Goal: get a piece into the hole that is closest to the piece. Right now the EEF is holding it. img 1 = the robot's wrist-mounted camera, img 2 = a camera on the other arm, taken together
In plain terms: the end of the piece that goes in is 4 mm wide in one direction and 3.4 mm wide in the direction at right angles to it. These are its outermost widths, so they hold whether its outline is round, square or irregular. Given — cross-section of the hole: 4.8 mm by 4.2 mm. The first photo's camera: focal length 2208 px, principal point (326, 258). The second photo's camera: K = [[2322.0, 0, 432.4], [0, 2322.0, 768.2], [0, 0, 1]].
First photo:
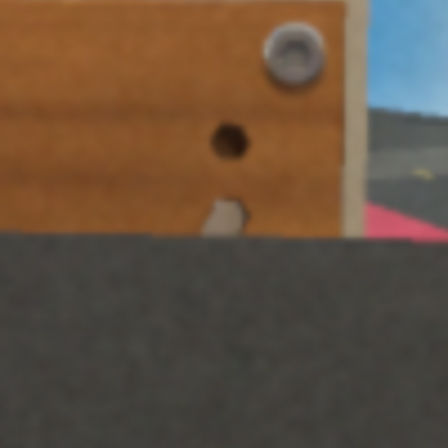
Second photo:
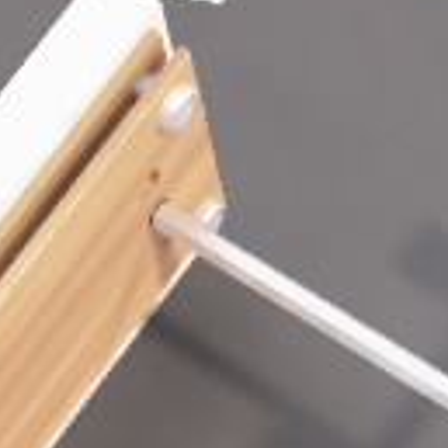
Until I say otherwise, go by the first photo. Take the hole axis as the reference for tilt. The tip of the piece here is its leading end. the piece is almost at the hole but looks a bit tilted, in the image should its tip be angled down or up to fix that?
its tip should be angled up.
